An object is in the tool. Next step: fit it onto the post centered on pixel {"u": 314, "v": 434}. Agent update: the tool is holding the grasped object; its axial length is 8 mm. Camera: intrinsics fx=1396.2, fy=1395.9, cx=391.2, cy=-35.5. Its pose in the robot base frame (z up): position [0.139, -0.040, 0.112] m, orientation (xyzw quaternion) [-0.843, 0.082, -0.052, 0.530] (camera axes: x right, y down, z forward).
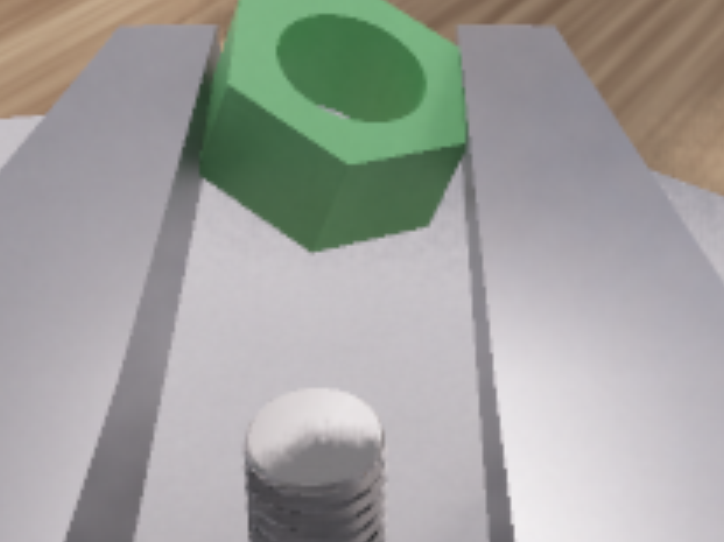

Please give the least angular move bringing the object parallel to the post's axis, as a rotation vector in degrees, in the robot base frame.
[-13, -16, 0]
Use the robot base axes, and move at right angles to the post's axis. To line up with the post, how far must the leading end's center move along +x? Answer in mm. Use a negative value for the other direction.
-1.8
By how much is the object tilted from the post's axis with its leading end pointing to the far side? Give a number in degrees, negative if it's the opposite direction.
12
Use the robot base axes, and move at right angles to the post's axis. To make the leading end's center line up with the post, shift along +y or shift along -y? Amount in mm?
9.0 mm -y
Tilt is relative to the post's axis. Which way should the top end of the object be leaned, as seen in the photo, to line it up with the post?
Left
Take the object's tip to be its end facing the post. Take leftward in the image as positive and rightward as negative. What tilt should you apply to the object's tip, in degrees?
-17°
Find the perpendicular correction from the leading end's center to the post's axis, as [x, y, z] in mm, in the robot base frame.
[-1.8, -9.0, 0.0]
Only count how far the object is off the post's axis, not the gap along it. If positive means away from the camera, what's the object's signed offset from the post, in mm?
+9.2 mm
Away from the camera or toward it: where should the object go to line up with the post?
Toward it
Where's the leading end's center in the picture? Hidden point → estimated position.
x=316, y=155
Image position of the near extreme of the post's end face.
x=316, y=488
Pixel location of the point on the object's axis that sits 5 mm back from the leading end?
x=337, y=104
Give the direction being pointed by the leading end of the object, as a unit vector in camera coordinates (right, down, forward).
[-0.31, 0.77, 0.56]
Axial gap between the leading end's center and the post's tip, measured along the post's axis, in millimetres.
16.7 mm
